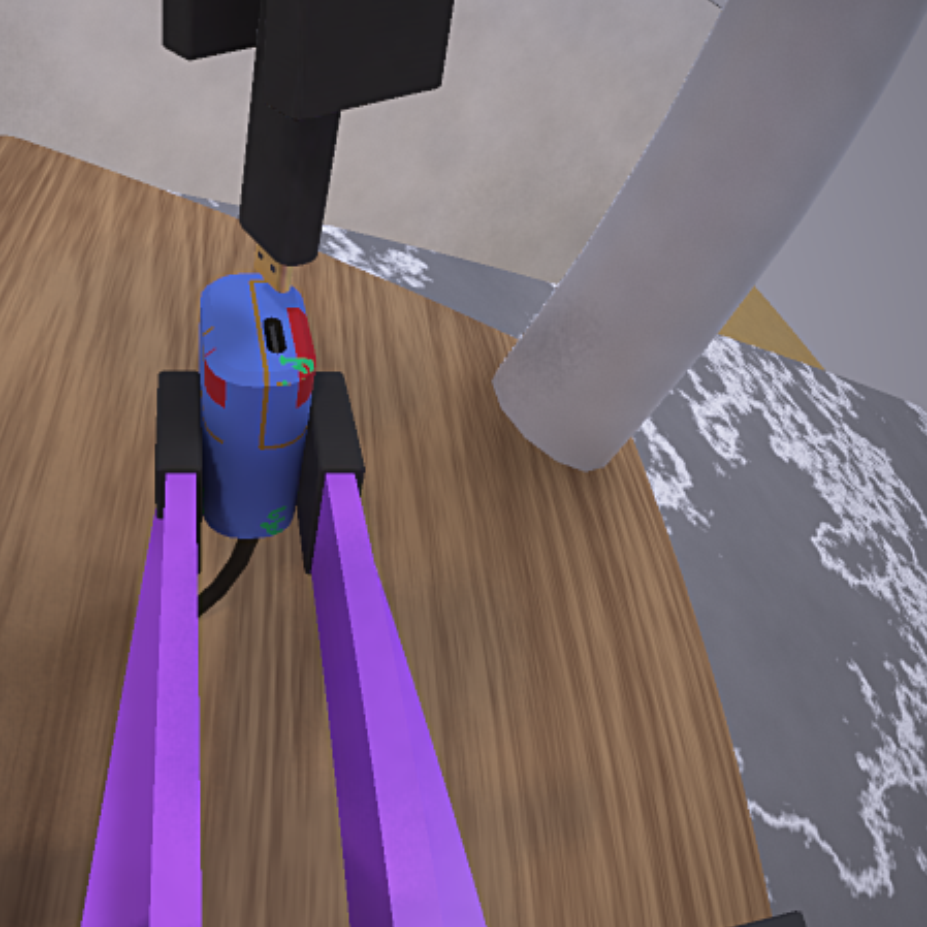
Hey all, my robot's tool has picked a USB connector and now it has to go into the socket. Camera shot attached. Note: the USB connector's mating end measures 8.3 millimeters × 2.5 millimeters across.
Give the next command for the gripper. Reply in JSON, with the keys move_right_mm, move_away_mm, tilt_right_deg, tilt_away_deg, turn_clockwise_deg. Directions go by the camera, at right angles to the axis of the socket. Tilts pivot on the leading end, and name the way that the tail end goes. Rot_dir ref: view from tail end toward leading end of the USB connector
{"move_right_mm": 1.2, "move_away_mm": -4.8, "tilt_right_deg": -3, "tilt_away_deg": -1, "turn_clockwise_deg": 24}

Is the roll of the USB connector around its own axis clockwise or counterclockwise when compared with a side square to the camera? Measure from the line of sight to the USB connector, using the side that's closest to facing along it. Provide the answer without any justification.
Counterclockwise
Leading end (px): (271, 278)
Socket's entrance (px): (274, 335)
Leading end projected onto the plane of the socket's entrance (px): (268, 315)
